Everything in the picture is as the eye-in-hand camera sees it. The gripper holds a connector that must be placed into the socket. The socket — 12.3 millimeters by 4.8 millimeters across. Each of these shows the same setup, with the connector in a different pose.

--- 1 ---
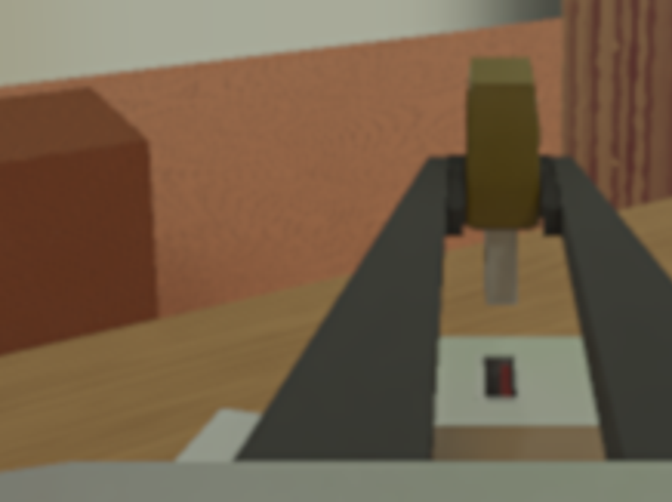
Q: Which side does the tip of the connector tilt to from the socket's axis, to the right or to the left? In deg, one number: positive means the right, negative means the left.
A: 0
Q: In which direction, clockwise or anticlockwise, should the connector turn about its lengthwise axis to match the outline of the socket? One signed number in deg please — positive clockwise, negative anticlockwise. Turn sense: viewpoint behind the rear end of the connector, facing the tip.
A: 0
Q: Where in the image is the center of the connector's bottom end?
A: (500, 286)
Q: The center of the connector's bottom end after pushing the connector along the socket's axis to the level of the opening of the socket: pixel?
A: (499, 376)

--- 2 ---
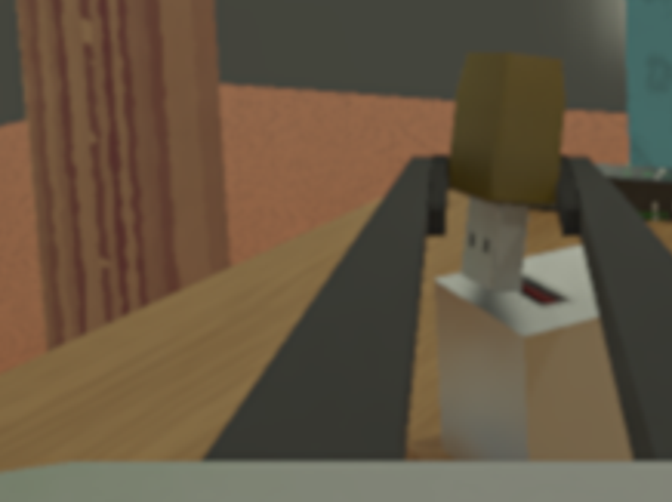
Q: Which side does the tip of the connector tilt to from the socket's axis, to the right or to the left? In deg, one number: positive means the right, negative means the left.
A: -8
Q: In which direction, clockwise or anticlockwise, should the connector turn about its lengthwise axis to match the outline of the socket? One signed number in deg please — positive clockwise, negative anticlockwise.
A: -8
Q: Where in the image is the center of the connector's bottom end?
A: (489, 284)
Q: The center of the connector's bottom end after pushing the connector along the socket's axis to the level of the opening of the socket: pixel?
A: (490, 296)
